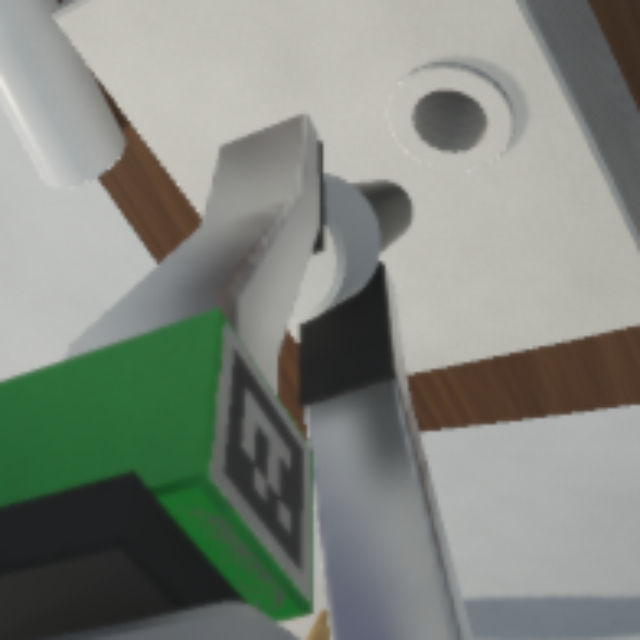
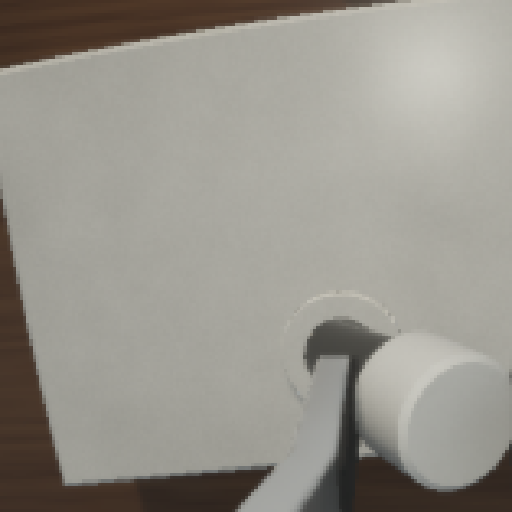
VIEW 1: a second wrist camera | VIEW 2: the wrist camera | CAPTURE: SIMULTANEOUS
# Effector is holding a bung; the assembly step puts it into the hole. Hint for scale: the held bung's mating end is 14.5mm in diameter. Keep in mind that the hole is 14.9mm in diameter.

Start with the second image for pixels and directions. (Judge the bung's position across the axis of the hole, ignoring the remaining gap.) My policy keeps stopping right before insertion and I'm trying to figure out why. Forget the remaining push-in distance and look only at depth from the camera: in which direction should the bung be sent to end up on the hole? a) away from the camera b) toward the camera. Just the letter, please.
a

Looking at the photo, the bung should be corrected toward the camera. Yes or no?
No

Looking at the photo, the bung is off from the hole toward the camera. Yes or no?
Yes

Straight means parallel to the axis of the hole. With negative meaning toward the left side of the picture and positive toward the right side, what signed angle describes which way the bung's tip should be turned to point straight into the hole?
+30°
